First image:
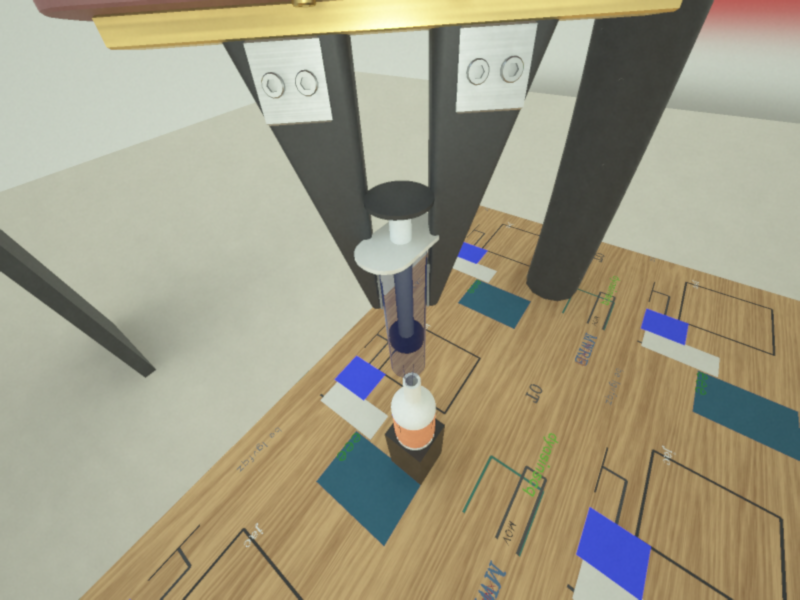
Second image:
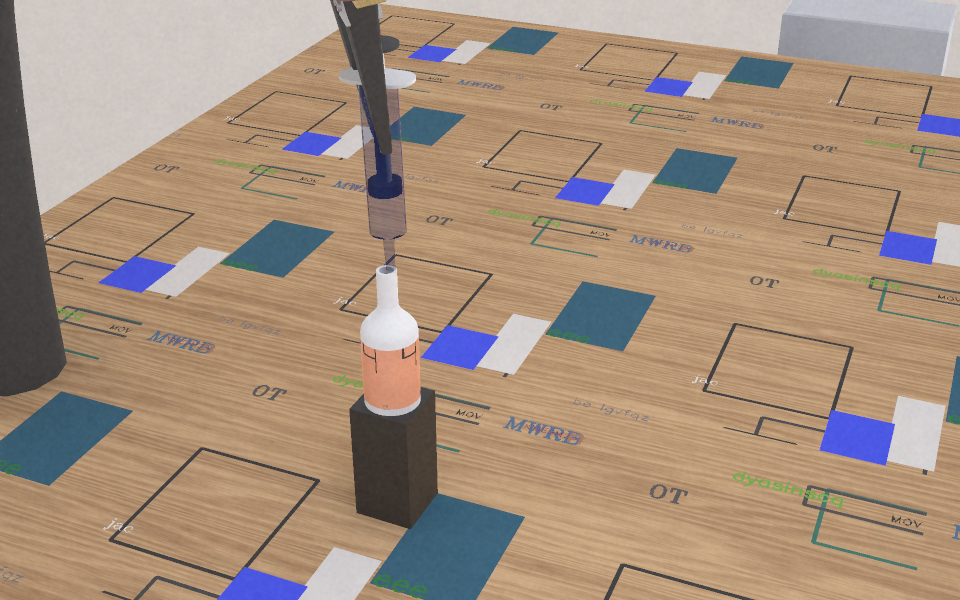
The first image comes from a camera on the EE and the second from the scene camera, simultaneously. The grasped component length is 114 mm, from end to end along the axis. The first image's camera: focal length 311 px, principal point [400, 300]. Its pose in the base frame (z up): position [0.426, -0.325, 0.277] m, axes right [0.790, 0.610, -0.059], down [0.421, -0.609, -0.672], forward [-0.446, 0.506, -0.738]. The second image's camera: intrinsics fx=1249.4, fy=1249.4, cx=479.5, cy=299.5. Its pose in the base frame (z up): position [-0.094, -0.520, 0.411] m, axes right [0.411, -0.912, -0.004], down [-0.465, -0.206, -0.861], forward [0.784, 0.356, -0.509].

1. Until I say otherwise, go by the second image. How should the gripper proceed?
Shift the grasped component 2.2 mm left and 1.1 mm away from the camera. Then guide it straight in.
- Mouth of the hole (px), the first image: [411, 380]
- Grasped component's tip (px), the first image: [409, 383]
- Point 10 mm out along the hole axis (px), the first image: [411, 371]
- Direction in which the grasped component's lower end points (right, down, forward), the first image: [0.05, 0.69, 0.73]
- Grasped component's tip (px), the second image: [390, 269]
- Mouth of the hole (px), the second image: [386, 270]
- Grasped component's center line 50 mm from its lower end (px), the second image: [384, 175]
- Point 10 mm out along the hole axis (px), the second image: [385, 252]
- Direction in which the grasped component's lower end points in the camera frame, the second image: [0.02, 0.86, 0.50]
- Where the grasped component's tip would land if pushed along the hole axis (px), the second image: [390, 271]
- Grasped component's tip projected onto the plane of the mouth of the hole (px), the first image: [409, 383]
